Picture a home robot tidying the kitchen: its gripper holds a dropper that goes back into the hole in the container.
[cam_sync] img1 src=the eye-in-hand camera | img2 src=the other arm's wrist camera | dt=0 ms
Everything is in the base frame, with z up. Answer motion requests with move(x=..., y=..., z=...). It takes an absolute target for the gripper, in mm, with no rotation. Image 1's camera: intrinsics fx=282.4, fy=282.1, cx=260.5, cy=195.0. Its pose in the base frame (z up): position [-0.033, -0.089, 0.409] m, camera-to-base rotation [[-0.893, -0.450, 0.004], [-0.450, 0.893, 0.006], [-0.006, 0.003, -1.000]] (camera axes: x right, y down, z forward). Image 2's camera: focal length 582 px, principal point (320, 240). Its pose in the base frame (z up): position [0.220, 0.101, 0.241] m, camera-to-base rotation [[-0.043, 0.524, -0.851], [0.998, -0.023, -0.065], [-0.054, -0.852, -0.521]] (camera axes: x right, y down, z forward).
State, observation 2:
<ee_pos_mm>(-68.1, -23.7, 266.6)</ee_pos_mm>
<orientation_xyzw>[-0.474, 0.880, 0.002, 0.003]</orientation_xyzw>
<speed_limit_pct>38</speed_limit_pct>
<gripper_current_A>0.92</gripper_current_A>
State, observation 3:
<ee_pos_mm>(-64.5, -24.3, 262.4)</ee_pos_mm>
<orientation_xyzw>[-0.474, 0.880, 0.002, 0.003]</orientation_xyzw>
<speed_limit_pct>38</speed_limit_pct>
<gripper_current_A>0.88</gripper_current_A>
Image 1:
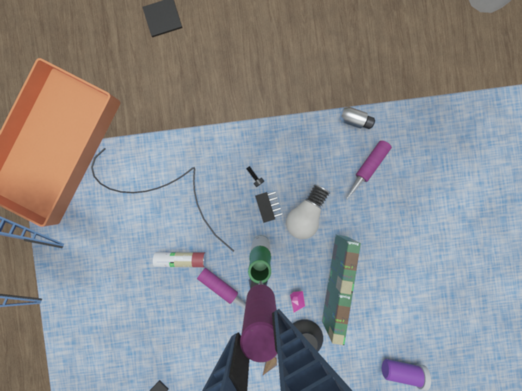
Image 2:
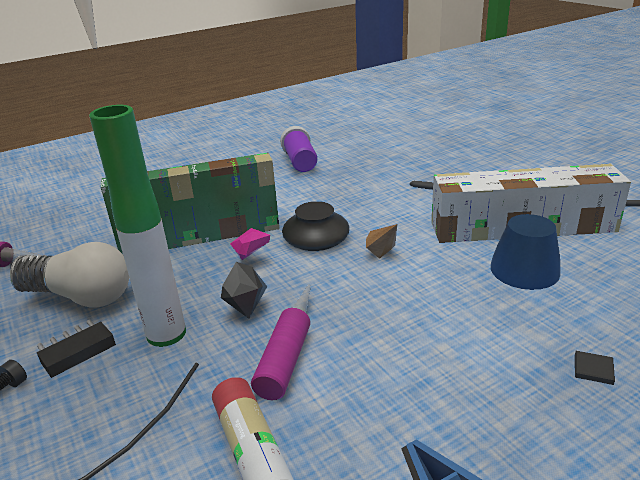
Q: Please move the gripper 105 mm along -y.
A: move(x=-64.5, y=-129.3, z=262.4)
